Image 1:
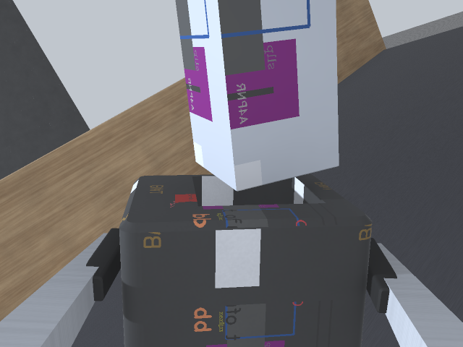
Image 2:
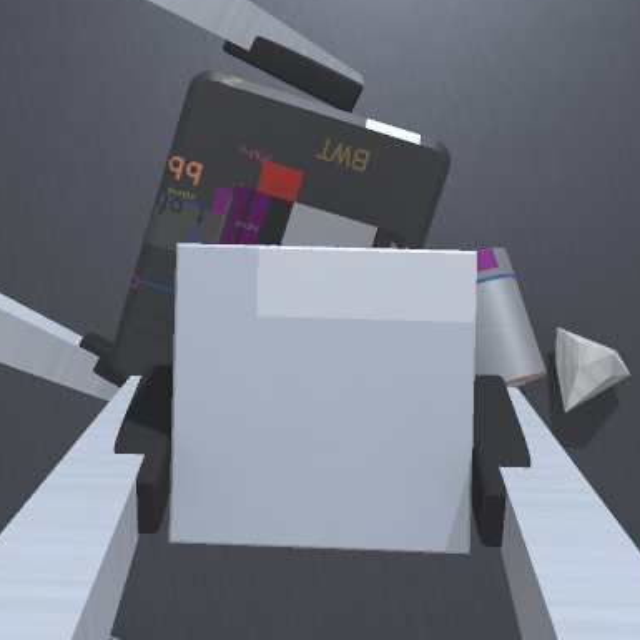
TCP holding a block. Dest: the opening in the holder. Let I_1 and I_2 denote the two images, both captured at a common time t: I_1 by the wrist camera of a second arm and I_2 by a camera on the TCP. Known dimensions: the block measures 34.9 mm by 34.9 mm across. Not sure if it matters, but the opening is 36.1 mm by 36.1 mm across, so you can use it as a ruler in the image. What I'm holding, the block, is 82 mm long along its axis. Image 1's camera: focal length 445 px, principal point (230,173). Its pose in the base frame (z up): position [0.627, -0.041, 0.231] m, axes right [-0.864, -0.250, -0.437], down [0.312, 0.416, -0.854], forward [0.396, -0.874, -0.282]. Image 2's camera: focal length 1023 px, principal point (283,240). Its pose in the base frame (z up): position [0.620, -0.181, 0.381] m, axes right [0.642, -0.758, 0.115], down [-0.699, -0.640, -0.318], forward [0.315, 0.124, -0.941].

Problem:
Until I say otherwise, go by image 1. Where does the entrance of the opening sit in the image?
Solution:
(251,188)
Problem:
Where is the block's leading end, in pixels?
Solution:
(262,164)
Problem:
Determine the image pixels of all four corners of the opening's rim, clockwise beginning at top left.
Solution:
(192,176), (292,174), (326,203), (198,206)
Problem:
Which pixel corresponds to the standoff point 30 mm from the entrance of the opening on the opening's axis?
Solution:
(254,91)
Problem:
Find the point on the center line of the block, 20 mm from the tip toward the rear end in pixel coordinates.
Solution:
(258,104)
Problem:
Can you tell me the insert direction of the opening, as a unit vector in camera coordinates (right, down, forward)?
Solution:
[-0.01, 0.98, 0.22]
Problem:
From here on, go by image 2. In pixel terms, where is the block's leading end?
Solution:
(323,335)
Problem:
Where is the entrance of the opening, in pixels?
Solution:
(294,295)
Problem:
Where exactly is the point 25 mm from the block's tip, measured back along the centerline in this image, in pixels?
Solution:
(323,348)
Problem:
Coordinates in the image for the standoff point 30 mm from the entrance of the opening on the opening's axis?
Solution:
(297,328)
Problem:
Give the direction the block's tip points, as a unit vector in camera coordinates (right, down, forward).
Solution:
[0.04, 0.01, 1.00]
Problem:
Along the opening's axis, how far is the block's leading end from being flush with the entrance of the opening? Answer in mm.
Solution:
6 mm
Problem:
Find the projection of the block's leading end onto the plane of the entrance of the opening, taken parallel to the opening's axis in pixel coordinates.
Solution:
(322,328)
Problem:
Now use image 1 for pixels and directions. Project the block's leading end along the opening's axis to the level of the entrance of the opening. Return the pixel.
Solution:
(262,182)
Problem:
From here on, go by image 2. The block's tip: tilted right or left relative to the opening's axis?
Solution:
Right
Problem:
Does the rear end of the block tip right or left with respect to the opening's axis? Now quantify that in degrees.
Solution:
3° left
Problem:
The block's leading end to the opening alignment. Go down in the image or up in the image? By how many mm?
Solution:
7 mm up
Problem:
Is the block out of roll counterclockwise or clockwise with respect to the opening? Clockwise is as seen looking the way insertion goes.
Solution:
Counterclockwise
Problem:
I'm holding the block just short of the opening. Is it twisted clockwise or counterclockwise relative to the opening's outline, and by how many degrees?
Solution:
Counterclockwise, 16 degrees.
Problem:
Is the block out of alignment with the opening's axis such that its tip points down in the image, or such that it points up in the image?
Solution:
Down
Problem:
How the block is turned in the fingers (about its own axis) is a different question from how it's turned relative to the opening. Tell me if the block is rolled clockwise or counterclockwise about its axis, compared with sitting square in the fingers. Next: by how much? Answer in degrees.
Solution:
0°
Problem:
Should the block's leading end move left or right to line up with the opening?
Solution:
Left
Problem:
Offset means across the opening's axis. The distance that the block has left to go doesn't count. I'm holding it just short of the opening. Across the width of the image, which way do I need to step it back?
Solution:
To the left.
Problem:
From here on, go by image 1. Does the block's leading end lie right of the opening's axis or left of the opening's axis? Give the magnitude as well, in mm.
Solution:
3 mm right
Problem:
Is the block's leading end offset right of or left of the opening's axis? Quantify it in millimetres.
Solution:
3 mm right
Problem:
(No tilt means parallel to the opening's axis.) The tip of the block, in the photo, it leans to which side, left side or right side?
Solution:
right
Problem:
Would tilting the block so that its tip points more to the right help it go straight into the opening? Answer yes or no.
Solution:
no
